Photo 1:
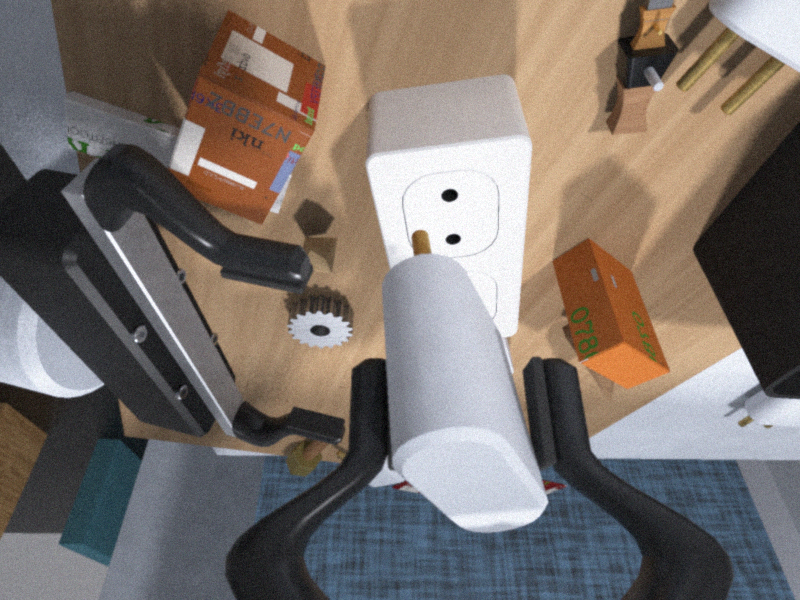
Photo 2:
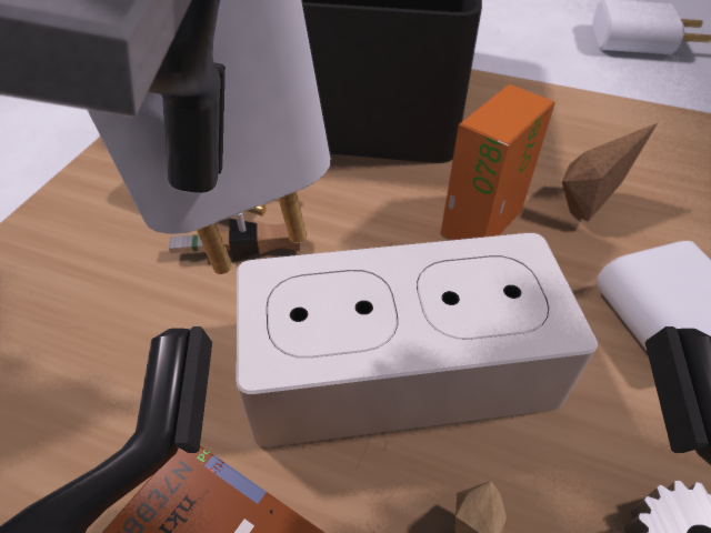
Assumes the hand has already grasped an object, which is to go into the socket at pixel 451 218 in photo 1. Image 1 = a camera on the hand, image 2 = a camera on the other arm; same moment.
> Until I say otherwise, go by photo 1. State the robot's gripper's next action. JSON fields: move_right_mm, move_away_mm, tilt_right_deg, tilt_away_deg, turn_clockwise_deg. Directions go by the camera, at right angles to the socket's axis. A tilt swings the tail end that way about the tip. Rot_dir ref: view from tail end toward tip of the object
{"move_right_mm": 5.6, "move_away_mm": 16.3, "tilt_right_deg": -4, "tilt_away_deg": 7, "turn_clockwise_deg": 18}
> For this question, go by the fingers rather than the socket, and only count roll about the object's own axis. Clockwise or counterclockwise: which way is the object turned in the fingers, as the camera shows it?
counterclockwise
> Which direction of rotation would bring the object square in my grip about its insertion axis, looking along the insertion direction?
Clockwise
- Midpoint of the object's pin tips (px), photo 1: (435, 261)
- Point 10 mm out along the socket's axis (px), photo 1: (453, 240)
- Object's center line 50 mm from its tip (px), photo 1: (467, 435)
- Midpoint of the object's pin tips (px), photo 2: (261, 253)
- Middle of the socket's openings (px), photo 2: (331, 310)
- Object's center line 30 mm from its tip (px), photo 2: (225, 144)
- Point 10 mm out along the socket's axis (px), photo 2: (330, 289)
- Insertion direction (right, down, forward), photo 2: [-0.01, 0.66, 0.75]
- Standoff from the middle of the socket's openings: 32.6 mm
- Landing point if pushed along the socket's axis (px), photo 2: (275, 332)
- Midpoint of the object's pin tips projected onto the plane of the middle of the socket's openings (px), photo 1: (429, 179)
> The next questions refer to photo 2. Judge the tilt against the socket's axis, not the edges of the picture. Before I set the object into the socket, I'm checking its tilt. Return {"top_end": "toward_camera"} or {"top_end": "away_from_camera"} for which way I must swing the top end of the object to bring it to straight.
{"top_end": "toward_camera"}
